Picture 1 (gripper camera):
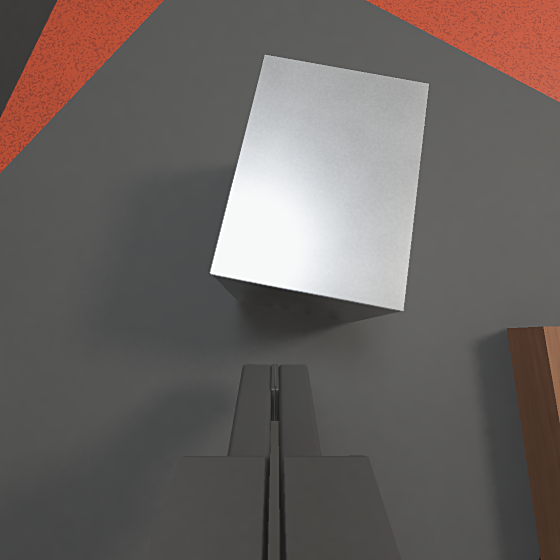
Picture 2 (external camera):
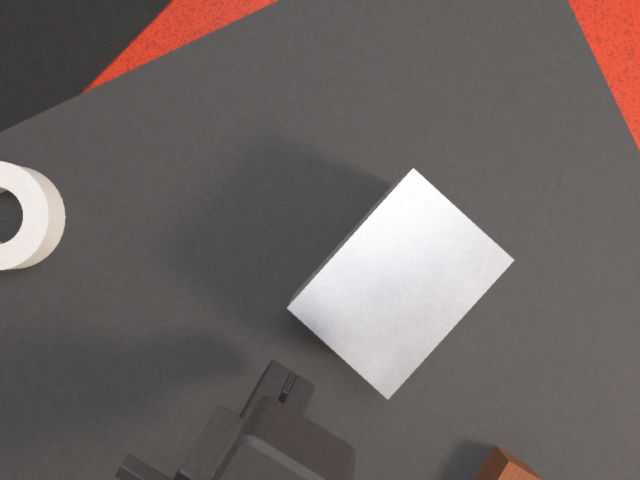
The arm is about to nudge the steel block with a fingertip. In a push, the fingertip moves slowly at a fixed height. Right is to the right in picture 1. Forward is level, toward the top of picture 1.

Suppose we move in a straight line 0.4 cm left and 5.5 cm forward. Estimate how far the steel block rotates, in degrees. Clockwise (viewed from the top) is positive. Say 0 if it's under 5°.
10

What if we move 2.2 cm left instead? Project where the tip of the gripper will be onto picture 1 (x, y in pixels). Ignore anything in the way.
[220, 378]

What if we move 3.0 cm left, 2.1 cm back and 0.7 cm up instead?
[193, 439]

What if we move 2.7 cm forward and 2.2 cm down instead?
[275, 317]

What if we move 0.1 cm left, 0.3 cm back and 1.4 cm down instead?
[273, 382]
